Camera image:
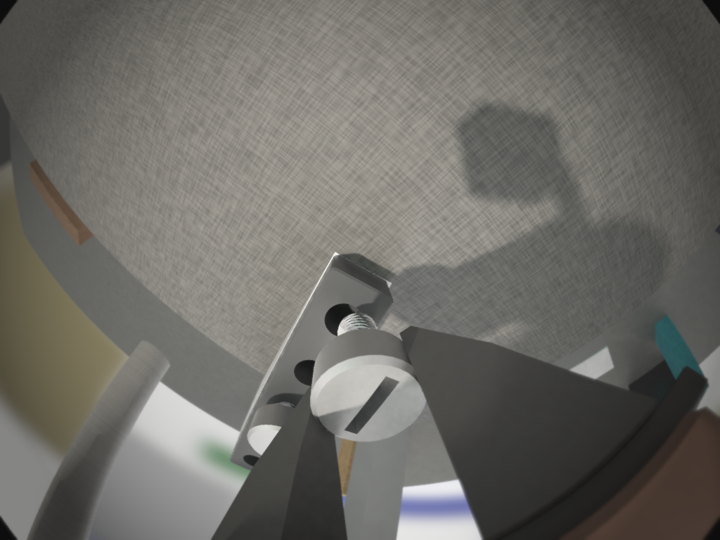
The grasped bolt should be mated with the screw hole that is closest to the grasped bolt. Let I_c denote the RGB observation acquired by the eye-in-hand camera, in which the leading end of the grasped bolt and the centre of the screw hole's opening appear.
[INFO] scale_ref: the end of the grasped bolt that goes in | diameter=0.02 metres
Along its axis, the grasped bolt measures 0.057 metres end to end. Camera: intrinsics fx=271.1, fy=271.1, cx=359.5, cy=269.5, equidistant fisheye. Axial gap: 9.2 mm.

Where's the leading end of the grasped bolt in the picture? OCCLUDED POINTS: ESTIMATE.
(357, 330)
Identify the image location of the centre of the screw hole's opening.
(343, 321)
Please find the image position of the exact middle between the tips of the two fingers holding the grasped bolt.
(362, 363)
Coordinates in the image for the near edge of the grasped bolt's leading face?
(358, 313)
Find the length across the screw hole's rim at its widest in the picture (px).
38 px
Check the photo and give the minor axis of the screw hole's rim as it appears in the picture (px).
34 px
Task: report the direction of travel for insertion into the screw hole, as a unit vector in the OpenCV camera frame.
[-0.02, -0.28, 0.96]
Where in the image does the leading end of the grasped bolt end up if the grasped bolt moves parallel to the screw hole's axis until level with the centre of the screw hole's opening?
(357, 321)
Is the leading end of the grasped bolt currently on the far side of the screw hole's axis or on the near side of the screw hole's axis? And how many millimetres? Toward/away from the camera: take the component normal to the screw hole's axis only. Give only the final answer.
far side, 0.2 mm
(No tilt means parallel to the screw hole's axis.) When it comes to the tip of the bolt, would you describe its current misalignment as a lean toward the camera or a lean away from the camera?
Away
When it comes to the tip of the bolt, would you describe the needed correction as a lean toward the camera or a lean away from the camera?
Toward
